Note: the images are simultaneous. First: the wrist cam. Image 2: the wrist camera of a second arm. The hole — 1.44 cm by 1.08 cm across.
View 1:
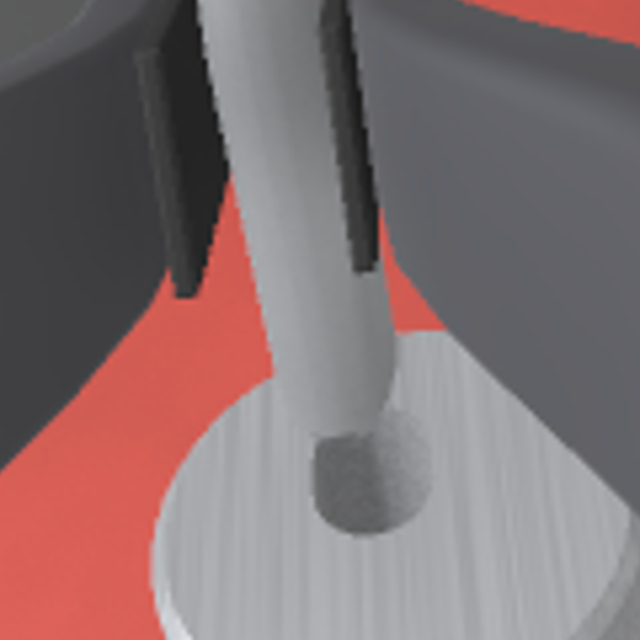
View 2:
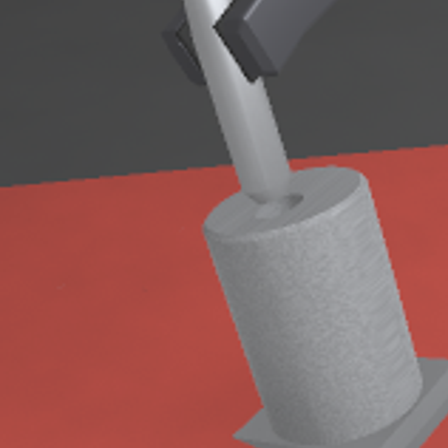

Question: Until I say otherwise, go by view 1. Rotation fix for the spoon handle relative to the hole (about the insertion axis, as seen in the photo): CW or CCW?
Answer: CCW
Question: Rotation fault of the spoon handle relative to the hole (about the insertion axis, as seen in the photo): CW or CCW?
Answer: CW
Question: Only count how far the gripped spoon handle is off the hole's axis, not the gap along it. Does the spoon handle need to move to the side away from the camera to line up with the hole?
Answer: No
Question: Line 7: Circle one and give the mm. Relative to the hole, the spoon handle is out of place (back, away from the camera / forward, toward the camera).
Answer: Back, away from the camera, 3.7 mm
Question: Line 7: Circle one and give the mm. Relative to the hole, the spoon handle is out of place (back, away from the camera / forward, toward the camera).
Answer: Back, away from the camera, 3.7 mm
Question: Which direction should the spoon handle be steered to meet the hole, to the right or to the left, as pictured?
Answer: It should be steered to the right.
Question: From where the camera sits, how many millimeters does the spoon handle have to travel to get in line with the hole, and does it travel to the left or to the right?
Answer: 1.2 mm, to the right
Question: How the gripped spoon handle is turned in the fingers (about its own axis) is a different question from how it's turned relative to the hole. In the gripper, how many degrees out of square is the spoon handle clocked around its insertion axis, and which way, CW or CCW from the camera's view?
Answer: 15° CW
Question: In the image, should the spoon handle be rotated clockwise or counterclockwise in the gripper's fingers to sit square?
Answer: counterclockwise
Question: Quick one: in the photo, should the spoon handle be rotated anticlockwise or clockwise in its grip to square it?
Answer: It should be rotated anticlockwise in its grip.
